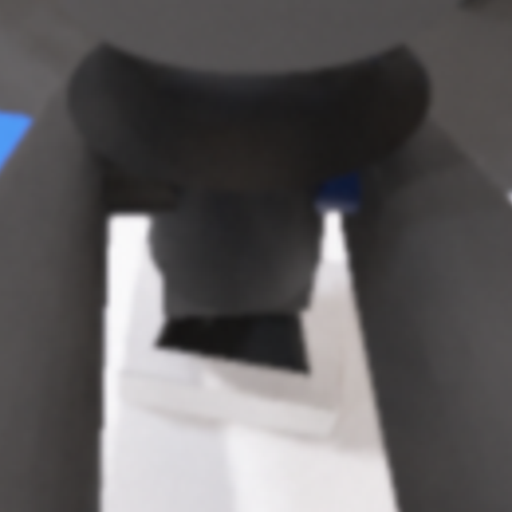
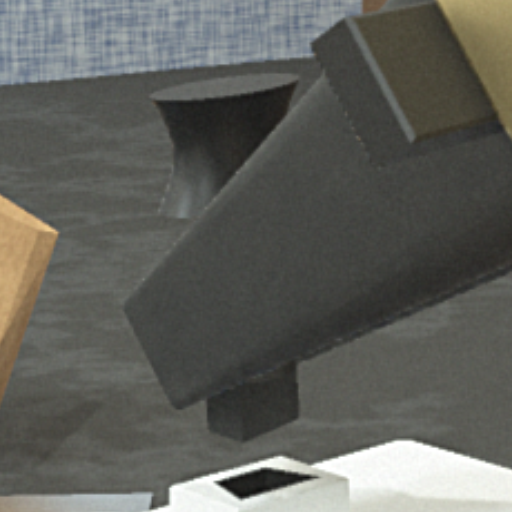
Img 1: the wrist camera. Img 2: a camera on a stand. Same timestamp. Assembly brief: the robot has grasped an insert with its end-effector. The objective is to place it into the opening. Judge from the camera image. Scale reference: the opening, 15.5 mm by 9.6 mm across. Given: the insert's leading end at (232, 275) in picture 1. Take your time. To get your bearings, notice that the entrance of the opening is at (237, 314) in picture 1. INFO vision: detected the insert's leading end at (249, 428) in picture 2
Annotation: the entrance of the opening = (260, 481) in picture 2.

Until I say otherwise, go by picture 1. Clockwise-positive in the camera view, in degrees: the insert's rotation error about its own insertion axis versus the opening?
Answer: -12°
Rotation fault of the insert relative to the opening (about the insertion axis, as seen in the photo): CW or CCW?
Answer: CCW
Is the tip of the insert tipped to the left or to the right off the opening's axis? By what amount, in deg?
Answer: Right, 2°
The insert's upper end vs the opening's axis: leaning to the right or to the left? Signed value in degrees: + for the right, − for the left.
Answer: -2
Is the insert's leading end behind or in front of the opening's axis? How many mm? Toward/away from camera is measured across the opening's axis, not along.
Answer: Behind, 0.6 mm
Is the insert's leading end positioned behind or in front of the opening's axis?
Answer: Behind
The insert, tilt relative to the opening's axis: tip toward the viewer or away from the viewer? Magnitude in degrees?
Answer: Toward, 1°
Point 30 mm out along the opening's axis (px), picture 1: (263, 183)
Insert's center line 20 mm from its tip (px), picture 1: (240, 176)
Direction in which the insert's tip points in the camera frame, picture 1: [0.04, 0.56, 0.83]
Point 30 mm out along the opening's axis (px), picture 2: (255, 279)
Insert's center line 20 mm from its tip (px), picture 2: (240, 293)
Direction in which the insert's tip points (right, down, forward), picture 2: [0.06, 0.98, 0.20]
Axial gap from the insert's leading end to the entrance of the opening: 8.1 mm
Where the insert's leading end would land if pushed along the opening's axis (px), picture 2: (251, 481)
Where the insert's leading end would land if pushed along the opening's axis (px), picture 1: (226, 306)
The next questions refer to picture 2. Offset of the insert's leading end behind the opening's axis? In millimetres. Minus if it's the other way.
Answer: -0.2
